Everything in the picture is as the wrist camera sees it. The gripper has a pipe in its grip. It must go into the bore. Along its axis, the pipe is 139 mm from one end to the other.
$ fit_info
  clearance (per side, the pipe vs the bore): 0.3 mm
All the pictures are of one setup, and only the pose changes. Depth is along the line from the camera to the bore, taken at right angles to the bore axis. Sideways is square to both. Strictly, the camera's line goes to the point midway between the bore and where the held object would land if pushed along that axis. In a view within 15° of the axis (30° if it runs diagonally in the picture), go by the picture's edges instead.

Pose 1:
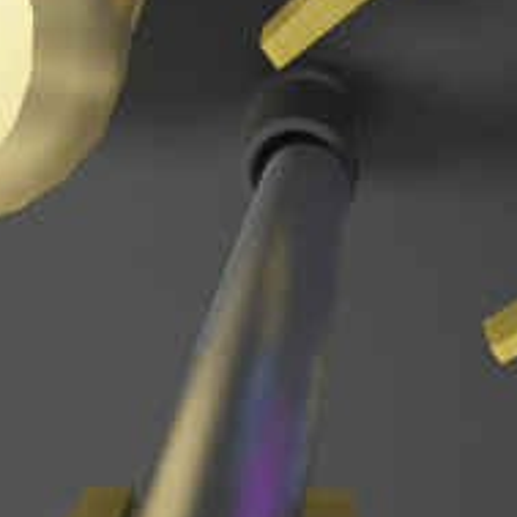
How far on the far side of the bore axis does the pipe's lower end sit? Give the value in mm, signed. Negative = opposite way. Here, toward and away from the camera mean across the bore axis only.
1.4
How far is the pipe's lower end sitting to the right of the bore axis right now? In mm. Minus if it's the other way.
1.9
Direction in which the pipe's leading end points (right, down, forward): [0.00, -0.56, 0.83]

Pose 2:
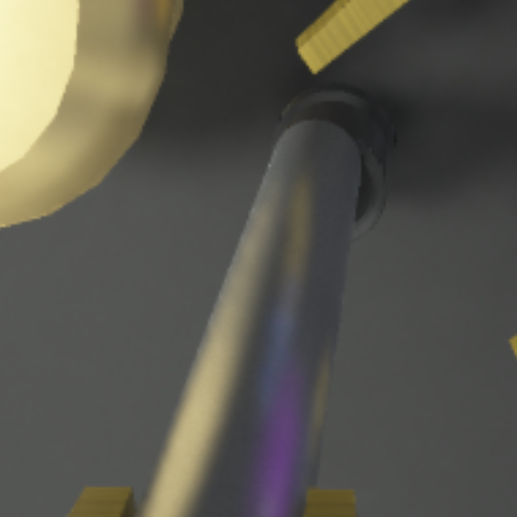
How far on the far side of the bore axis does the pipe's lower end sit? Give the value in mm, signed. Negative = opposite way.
-4.6
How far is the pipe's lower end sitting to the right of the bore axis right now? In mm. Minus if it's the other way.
-3.1
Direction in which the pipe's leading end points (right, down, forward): [0.02, -0.59, 0.81]

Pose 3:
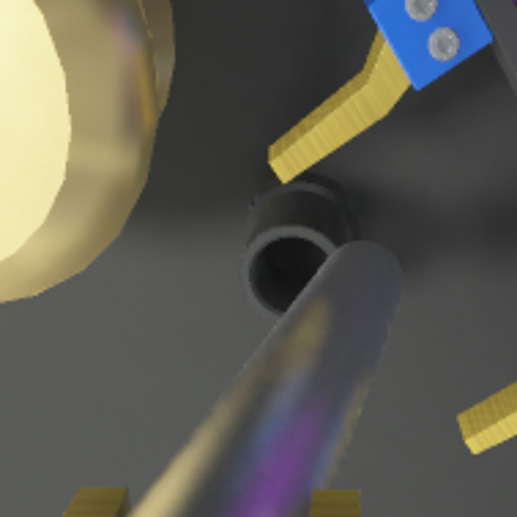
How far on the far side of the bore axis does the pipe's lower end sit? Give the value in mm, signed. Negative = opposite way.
-5.1
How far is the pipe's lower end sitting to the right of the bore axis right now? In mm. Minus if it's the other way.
15.0
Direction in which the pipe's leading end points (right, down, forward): [0.09, -0.40, 0.91]

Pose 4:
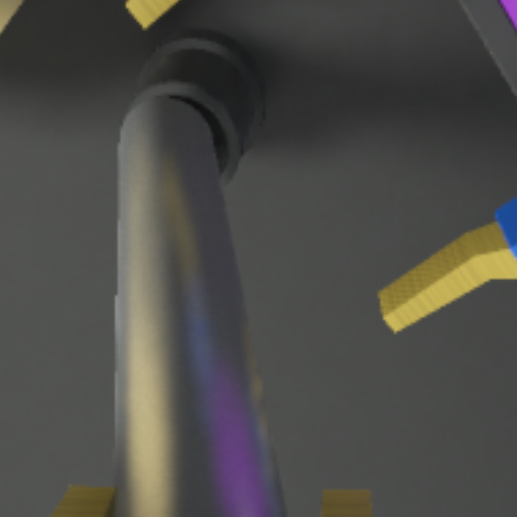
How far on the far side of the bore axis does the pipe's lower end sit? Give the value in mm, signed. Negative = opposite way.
-1.5
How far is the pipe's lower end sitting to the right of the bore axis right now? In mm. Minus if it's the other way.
-2.3
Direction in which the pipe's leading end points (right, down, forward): [-0.21, -0.61, 0.76]

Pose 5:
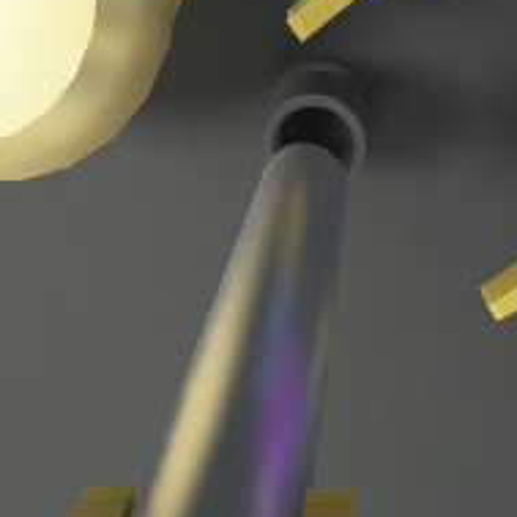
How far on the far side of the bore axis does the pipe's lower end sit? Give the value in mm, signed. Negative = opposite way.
0.0
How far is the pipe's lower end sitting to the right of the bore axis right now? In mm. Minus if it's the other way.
0.0
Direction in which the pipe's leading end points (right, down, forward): [0.00, -0.56, 0.83]

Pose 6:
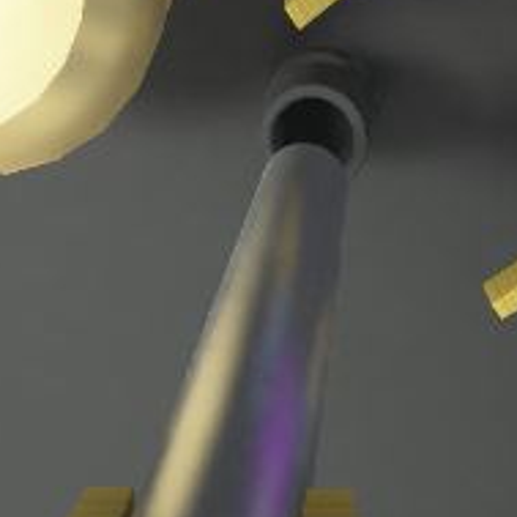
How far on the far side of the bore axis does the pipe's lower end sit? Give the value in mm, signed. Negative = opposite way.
3.1
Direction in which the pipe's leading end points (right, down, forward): [0.00, -0.56, 0.83]

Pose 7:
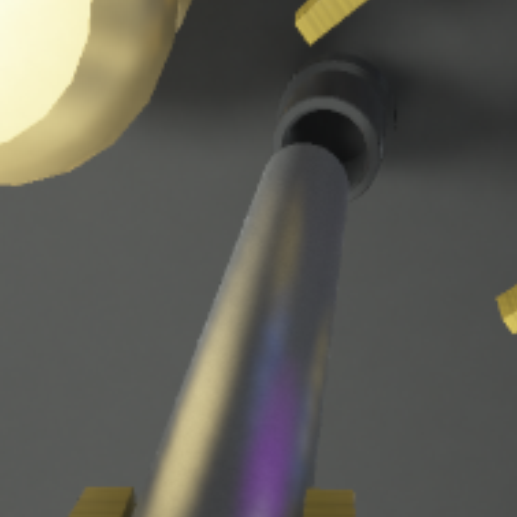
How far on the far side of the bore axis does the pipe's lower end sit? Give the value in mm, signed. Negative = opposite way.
1.6
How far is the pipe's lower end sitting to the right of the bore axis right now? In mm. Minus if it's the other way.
-1.6
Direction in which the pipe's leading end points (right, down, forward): [0.00, -0.56, 0.83]

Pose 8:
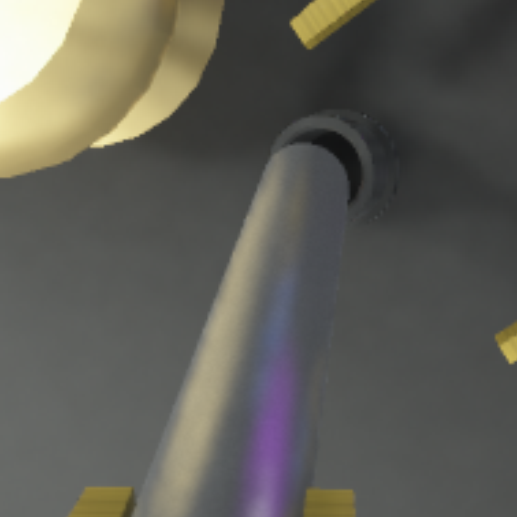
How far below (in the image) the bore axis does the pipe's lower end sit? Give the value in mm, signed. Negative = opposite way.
2.7
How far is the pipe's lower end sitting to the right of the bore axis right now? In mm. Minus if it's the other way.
0.1
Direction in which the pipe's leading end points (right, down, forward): [0.00, -0.56, 0.83]
